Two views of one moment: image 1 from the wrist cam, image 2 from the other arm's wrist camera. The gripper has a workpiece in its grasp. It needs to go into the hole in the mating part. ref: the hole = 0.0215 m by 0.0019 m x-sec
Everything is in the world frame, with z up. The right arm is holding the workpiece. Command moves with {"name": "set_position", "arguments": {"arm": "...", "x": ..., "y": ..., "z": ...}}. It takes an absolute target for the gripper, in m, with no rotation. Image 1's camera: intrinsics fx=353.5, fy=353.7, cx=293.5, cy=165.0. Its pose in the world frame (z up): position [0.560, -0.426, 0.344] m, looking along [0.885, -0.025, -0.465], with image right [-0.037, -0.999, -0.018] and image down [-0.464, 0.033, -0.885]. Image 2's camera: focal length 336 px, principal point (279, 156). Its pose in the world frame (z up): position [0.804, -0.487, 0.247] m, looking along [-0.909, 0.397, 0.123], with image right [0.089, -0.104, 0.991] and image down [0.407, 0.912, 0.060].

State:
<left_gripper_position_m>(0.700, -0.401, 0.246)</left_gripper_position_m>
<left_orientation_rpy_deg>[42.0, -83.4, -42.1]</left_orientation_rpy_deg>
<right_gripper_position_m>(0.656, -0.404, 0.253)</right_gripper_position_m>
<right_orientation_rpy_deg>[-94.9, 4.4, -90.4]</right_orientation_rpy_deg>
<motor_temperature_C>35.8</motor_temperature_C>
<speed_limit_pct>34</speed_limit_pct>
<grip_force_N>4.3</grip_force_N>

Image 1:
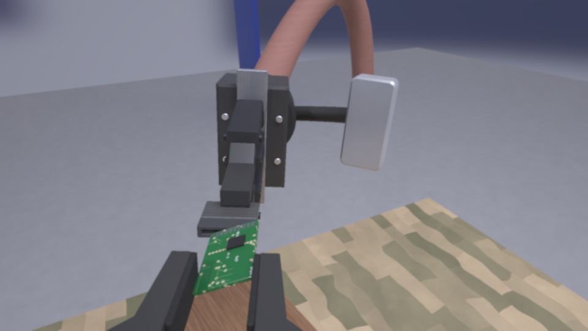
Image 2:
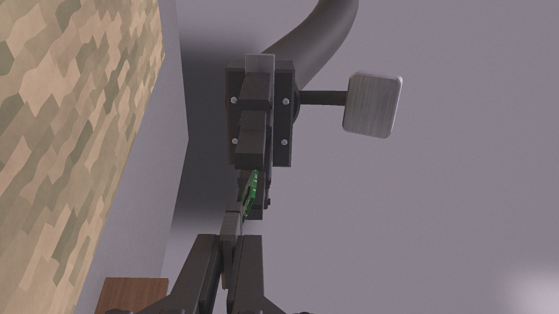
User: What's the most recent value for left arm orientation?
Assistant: [42.0, -83.4, -42.1]
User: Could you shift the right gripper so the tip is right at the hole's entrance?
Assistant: {"name": "set_position", "arguments": {"arm": "right", "x": 0.657, "y": -0.400, "z": 0.250}}
